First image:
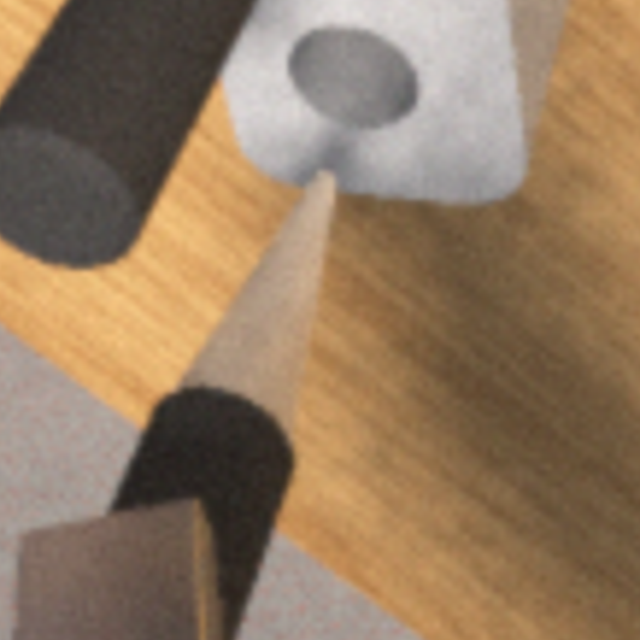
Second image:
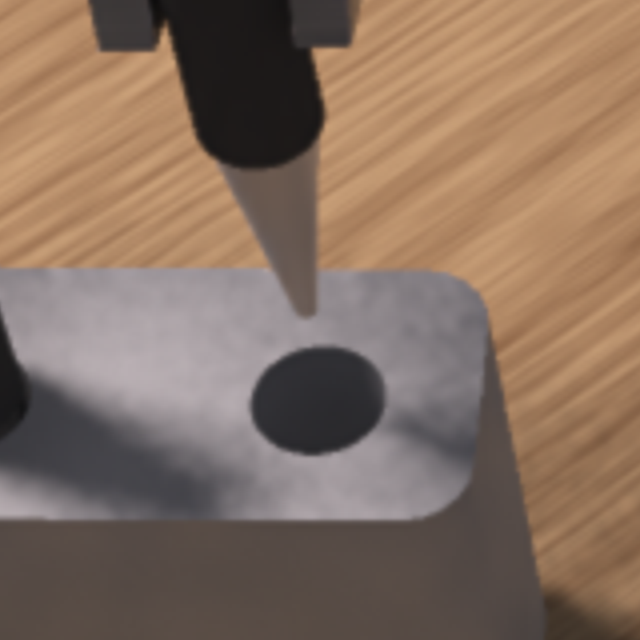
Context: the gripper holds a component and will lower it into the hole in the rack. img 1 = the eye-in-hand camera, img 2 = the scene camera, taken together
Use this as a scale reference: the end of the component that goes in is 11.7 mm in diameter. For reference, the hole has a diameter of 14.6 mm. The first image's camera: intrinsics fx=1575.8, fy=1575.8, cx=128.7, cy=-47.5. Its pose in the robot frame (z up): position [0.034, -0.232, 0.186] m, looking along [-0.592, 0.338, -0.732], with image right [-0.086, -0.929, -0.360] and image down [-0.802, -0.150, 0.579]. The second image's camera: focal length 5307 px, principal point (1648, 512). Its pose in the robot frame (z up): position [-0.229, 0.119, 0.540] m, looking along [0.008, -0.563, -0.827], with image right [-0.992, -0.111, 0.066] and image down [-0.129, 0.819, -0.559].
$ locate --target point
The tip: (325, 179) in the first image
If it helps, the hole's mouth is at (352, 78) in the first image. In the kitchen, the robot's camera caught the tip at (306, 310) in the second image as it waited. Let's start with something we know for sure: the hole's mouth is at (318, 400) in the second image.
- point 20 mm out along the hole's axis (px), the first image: (301, 206)
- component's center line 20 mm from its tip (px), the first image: (267, 327)
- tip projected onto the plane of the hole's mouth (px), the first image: (363, 83)
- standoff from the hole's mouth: 15.2 mm
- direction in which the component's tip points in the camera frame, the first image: [0.36, -0.58, 0.73]
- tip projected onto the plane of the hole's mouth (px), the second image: (326, 392)
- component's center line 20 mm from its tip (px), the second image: (278, 196)
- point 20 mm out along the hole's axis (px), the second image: (291, 291)
